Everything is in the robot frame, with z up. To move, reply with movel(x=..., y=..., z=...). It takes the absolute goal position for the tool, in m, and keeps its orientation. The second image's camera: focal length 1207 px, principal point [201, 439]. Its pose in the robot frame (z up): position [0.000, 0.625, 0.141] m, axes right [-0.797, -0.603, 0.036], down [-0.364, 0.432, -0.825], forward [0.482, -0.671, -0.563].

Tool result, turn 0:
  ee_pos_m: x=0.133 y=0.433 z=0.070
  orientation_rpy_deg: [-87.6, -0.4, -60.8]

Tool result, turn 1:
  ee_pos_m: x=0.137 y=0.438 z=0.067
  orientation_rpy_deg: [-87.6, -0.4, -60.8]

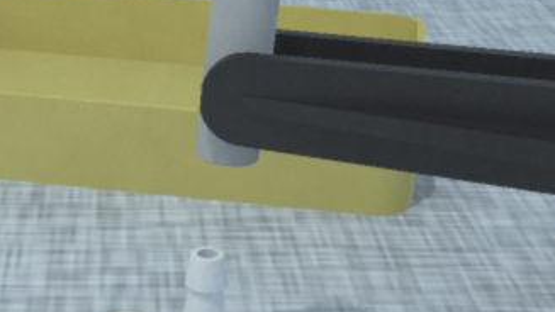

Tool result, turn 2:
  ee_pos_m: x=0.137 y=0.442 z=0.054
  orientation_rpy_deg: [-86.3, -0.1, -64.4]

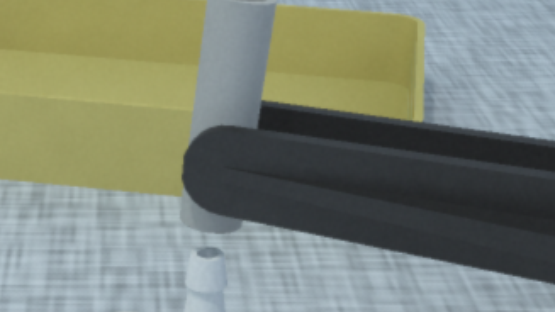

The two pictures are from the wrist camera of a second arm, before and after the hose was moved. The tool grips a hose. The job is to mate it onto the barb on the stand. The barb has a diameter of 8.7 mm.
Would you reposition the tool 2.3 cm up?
movel(x=0.137, y=0.442, z=0.077)
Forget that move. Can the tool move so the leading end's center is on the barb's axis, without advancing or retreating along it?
movel(x=0.135, y=0.445, z=0.054)
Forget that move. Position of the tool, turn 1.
x=0.137 y=0.438 z=0.067
